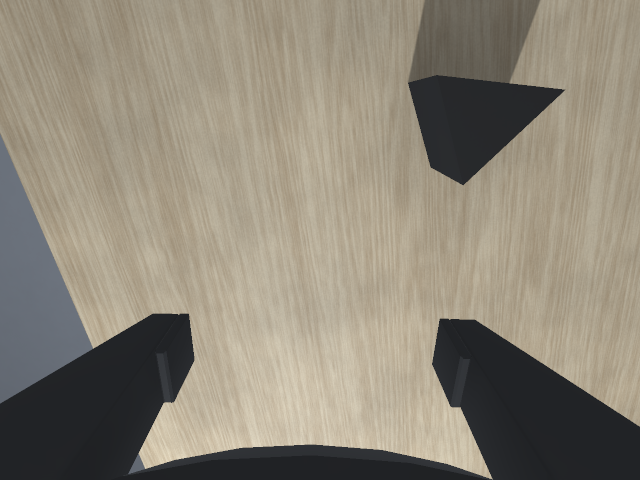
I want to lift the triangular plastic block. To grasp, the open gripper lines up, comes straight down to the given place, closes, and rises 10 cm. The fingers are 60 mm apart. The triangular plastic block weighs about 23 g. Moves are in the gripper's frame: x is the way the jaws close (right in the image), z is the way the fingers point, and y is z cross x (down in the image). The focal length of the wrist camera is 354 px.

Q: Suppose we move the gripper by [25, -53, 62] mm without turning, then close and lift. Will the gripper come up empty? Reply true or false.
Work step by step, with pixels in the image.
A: Open fingertips: [306, 107] and [472, 111]
Their height above the table: 22 mm
Way in: a finger hits the triangular plastic block at [490, 133].
Answer: true
